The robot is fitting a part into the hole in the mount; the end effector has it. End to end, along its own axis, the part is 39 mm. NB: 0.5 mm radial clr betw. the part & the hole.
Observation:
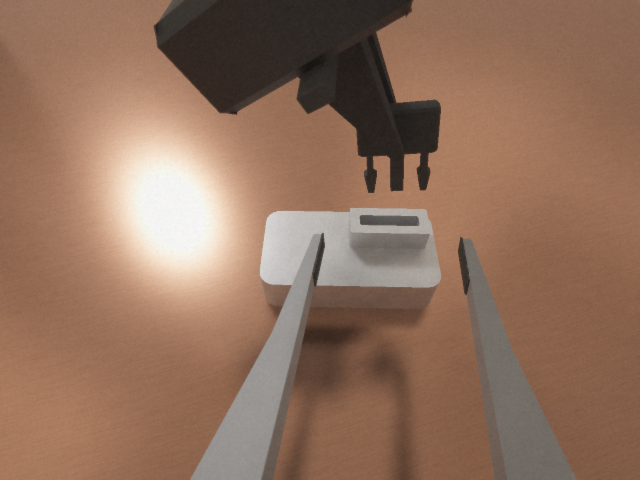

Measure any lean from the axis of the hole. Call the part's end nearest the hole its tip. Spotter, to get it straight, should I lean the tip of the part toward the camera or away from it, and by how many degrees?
Away from the camera, 8°
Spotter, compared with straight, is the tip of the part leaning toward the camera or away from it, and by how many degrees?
Toward the camera, 8°
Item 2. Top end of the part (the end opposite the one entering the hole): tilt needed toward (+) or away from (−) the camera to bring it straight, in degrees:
8°
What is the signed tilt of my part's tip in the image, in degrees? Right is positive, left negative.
10°
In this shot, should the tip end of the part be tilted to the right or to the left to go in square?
It should be tilted to the left.
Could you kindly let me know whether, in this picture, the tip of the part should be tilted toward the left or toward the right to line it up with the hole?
The tip should be tilted toward the left.
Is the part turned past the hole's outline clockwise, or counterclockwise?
clockwise
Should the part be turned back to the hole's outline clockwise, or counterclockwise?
counterclockwise
